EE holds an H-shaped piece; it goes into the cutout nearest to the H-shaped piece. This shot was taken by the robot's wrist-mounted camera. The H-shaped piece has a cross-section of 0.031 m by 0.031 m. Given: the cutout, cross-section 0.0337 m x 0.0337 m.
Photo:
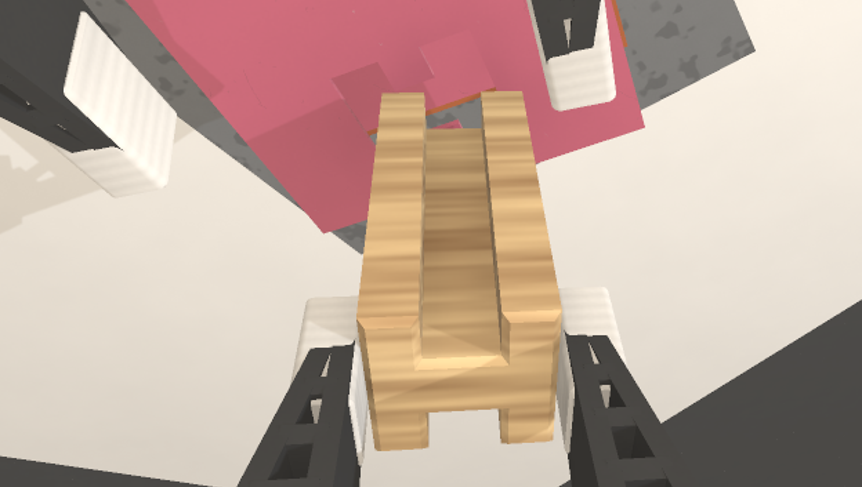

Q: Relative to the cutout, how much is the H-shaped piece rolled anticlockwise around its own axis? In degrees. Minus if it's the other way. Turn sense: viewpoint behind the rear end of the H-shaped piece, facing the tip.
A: -20.5
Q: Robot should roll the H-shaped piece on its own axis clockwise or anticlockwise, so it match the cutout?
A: anticlockwise
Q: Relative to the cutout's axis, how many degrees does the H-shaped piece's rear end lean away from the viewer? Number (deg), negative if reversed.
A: -13.1
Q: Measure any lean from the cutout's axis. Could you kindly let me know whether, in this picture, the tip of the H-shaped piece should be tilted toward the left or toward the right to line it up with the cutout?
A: The tip should be tilted toward the left.
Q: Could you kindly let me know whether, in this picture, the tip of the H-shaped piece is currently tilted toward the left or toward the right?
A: The tip is tilted toward the right.
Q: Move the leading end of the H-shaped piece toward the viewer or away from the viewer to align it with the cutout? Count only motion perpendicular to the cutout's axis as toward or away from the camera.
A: toward
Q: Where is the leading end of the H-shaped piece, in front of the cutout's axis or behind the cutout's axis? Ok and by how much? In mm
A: behind, 4.7 mm
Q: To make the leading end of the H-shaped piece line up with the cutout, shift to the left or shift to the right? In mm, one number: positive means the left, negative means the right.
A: +5.1
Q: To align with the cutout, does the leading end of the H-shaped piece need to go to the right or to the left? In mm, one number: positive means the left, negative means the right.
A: +5.1
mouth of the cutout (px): [427, 107]
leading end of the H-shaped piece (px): [454, 149]
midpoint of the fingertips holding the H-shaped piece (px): [460, 324]
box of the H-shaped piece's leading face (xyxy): [389, 93, 516, 201]
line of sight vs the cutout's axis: 40.6 degrees
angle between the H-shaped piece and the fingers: 0.0 degrees
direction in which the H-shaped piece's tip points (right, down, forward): [-0.10, -0.62, 0.78]
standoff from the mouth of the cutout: 10.2 mm
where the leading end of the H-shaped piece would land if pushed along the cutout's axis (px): [450, 120]
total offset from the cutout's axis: 6.9 mm
